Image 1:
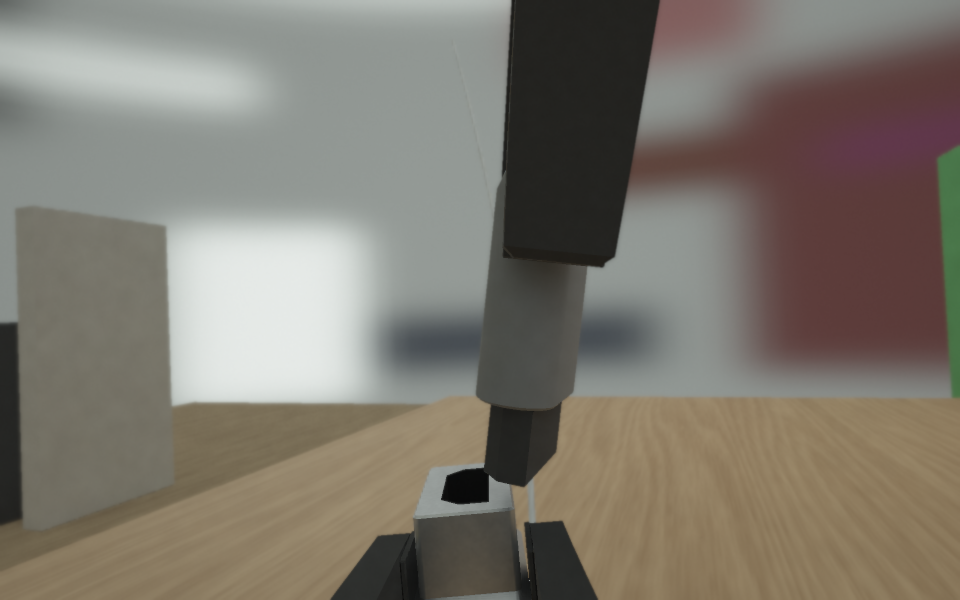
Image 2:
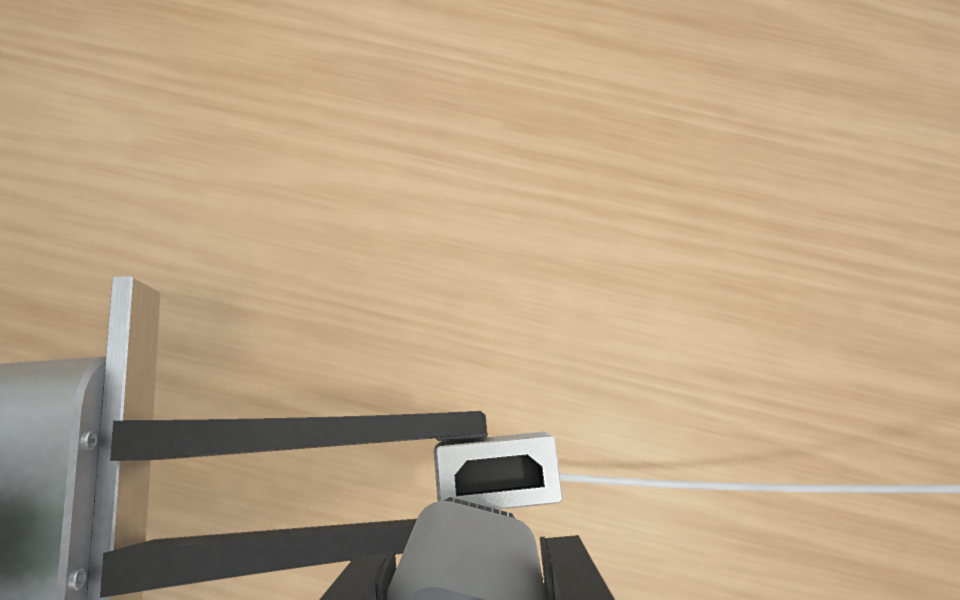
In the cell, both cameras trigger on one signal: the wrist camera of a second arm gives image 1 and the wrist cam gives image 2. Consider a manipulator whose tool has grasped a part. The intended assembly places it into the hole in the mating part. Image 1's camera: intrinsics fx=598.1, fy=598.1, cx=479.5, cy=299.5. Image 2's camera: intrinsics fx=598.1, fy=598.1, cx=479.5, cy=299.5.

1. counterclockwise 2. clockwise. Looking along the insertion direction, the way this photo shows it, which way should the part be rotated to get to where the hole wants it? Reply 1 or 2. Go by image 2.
1
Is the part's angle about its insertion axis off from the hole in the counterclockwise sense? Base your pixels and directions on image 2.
No.
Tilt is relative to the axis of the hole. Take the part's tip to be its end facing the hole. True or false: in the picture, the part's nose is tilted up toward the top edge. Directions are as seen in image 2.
True
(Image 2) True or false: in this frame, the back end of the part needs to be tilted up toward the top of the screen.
True
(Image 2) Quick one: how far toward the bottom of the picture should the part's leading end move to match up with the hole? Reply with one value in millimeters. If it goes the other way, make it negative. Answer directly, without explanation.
-11.2
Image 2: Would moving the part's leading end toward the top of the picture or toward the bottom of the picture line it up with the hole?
Up
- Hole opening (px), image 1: (466, 484)
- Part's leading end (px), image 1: (519, 464)
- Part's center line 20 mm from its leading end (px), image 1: (531, 356)
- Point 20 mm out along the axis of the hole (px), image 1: (457, 382)
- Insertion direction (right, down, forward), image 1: [0.09, 1.00, -0.02]
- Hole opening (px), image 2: (498, 474)
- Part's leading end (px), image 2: (476, 521)
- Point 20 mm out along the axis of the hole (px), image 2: (502, 477)
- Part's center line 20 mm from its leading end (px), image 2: (474, 550)
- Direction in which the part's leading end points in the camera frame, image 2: [0.03, 0.05, 1.00]
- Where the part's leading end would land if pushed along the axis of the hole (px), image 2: (476, 519)
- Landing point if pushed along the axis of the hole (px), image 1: (522, 490)
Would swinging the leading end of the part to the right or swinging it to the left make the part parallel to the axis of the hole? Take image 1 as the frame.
Right
